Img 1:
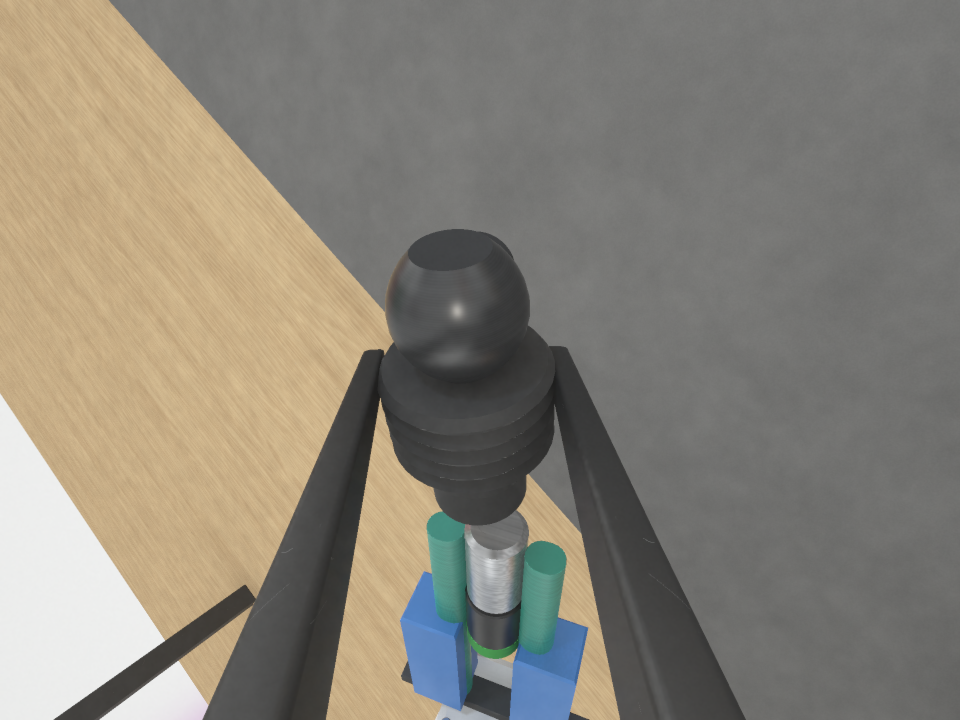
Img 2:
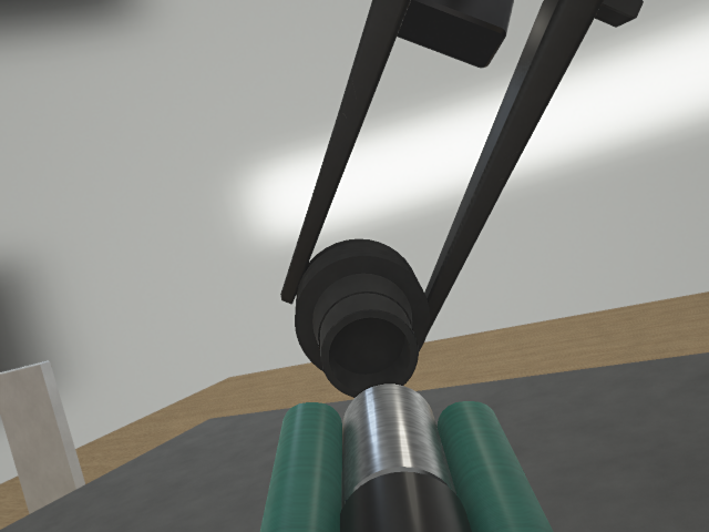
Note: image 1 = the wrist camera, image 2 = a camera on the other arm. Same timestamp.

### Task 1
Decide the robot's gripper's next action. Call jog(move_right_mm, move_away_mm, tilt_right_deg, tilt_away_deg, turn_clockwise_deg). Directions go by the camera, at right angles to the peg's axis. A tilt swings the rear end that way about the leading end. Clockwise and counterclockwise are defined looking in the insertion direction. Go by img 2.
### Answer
jog(2.5, 6.1, 3, 4, 0)
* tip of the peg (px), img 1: (496, 526)
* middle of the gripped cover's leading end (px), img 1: (480, 485)
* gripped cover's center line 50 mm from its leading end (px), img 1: (463, 349)
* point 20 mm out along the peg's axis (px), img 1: (497, 486)
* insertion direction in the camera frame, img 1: [0.01, 0.79, 0.62]
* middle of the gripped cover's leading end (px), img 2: (369, 355)
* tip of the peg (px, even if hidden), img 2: (388, 422)
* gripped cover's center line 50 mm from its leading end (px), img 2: (356, 293)
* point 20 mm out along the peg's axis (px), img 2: (383, 385)
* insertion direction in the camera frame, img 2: [0.00, 0.24, -0.97]
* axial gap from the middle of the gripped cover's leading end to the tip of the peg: 25.8 mm
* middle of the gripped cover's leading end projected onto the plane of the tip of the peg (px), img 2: (374, 399)
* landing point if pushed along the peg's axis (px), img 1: (481, 538)
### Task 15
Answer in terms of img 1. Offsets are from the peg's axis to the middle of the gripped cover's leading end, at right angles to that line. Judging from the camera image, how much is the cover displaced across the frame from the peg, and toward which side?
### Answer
4.9 mm toward the left
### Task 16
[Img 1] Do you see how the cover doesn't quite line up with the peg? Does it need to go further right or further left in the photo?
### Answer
It needs to go further right.
